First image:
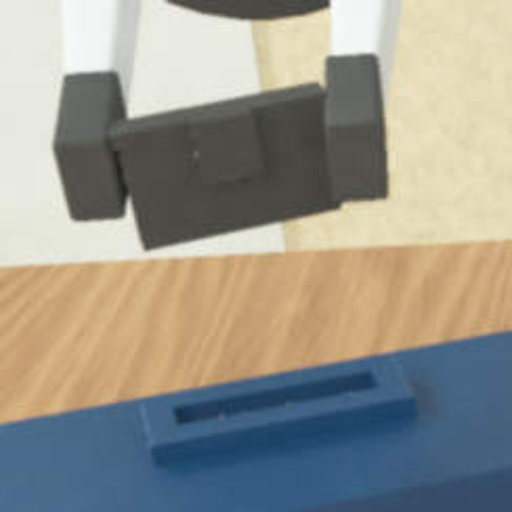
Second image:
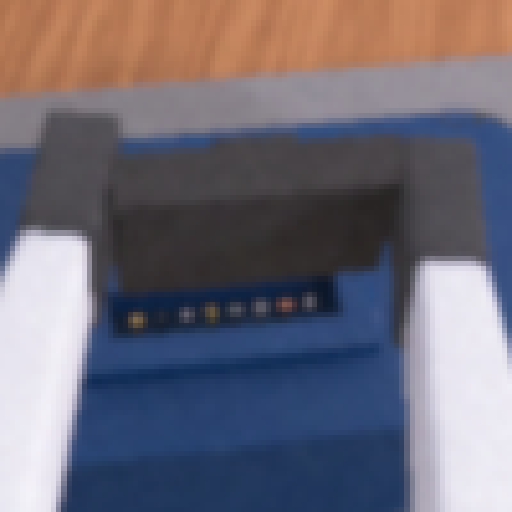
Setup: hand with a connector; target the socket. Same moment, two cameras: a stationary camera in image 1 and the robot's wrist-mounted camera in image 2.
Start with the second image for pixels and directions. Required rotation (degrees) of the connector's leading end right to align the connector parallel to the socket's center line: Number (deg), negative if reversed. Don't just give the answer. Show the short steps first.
Leading end at (245, 262)
10 mm back along its center line: (255, 208)
If it were straight, that would be at (250, 210)
The difference has a component of 4.0 px right
At about 10.3 px/mm, that's 4.0 / 10.3 = 0.4 mm
Its rear end leans asin(0.4 / 10) = 2° that way, so its leading end points left
Final answer: 2
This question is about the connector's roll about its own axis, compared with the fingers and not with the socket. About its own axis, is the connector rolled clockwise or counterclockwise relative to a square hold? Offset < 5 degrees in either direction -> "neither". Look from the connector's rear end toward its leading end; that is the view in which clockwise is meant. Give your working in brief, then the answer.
Across its leading end, its midline runs from (114, 273) to (372, 250)
Square in the fingers, that would run from (114, 248) to (375, 275)
So it's rolled about 13° counterclockwise
Final answer: Counterclockwise
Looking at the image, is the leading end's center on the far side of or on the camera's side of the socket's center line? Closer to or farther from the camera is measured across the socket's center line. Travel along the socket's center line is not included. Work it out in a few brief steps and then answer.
The second image: leading end at (245, 262), socket at (224, 304)
The first image: leading end at (241, 224), socket at (276, 397)
Let g be the gap along the axis, d the offset away from the second image's camera, and s the offset to the right in the second image
s ≈ 1.9 mm
In the second image it looks 4.5 mm out along the axis: 0.48 g + 0.88 d - 0.01 s = 4.5
In the first image it looks 23.8 mm out along the axis: 0.92 g - 0.4 d + 0.05 s = 23.8
Solving: g = 22.6 mm, d = -7.2 mm
Final answer: Camera's side
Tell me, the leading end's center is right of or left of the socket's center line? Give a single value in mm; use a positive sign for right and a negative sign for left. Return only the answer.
1.9
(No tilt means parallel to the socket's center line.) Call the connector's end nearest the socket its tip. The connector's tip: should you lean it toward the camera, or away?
away
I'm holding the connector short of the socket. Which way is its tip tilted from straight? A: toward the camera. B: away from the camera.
A
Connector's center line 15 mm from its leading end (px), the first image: (218, 118)
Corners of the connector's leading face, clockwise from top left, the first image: (138, 239), (334, 197), (342, 210), (143, 253)
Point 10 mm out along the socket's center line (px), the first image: (265, 330)
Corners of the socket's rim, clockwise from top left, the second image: (105, 293), (334, 270), (343, 315), (110, 339)
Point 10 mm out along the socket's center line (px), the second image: (227, 262)
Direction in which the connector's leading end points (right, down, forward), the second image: [-0.13, 0.62, 0.77]
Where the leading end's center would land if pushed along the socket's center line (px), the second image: (235, 359)
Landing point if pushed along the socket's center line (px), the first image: (266, 377)
